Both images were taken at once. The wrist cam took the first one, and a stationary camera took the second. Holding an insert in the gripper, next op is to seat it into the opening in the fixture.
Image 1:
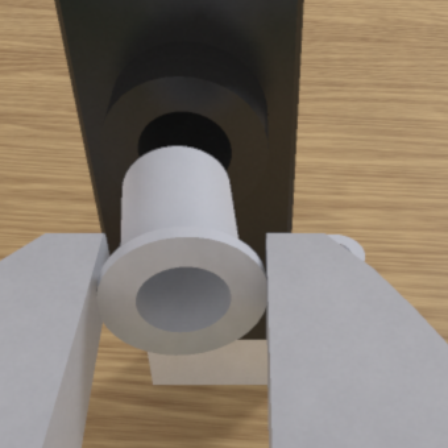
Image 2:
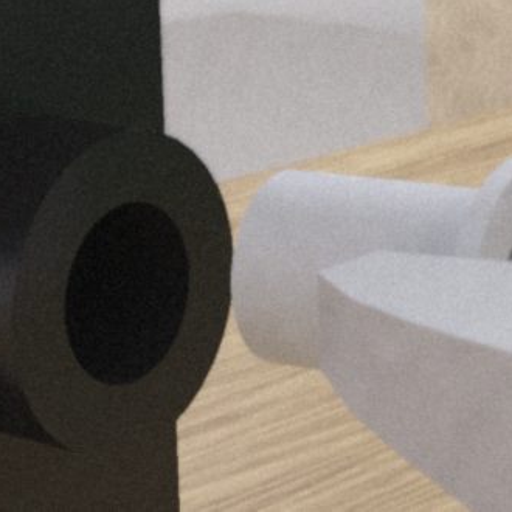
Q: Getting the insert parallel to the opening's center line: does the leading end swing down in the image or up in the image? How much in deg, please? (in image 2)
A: 3° up
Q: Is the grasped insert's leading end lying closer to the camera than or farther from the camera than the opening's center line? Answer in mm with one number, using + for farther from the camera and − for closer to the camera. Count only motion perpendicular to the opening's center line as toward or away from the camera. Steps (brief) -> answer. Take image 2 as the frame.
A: Image 2: leading end at x=283, y=265, opening at x=129, y=293
Image 1: leading end at x=176, y=191, opening at x=184, y=152
Let g be the gap along the axis, d the offset away from image 2's camera, and s the offset downward in image 2
s ≈ -5.0 mm
In image 2 it looks 12.7 mm out along the axis: 0.76 g + 0.65 d + 0.01 s = 12.7
In image 1 it looks -0.5 mm across the axis (right is positive): 0.98 d - 0.18 s = -0.5
Solving: g = 18.0 mm, d = -1.4 mm
Final answer: -1.4
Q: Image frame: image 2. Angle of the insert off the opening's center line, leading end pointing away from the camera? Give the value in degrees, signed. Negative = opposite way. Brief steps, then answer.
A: If it were straight, the insert would be seen about 53° from end-on
It's seen about 59° from end-on
Its rear end leans 59 - 53 = 6° farther from the camera, so its leading end points closer to the camera
Final answer: -6
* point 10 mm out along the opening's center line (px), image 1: x=180, y=185
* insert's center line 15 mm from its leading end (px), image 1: x=180, y=255
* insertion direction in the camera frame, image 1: [0.00, -0.69, 0.73]
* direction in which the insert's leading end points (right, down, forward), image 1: [-0.12, -0.68, 0.72]
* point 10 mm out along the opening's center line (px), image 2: x=211, y=310
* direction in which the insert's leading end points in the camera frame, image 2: [-0.84, -0.07, 0.54]
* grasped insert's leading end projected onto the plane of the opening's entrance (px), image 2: x=129, y=237
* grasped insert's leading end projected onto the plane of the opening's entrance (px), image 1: x=185, y=127
